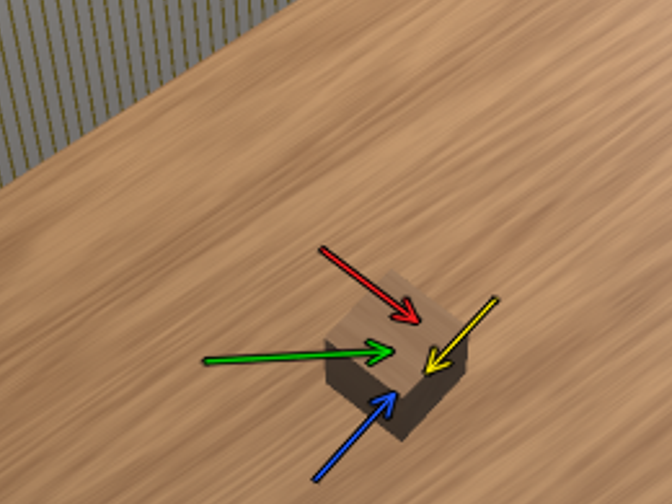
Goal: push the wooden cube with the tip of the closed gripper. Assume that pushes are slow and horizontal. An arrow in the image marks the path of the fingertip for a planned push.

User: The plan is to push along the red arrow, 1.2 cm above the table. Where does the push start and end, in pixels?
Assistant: From [322, 250] to [416, 320]

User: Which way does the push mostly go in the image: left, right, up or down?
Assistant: right

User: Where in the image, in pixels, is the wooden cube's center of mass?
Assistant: [396, 355]

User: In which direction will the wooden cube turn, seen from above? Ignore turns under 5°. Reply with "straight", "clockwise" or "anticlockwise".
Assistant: clockwise
